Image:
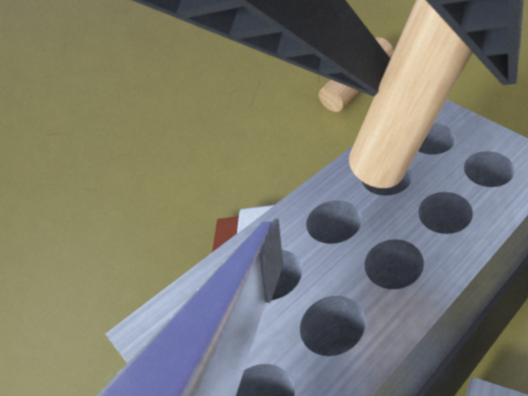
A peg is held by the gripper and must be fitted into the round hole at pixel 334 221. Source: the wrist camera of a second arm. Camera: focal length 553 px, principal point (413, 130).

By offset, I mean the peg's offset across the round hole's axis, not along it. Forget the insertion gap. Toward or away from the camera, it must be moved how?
Away from the camera

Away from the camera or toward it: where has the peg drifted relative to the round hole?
Toward it

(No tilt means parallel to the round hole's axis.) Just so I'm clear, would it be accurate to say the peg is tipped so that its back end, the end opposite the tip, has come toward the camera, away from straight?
Yes

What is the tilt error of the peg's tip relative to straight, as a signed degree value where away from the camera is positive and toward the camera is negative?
+8°

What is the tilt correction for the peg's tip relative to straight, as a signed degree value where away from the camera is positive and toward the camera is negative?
-8°

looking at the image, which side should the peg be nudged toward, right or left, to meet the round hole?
left

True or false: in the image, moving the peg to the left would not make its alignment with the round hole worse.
True

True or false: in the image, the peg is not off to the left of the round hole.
True

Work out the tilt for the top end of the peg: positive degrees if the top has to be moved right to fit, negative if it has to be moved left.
-20°

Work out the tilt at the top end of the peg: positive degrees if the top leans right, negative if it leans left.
+20°

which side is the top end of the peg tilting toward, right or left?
right
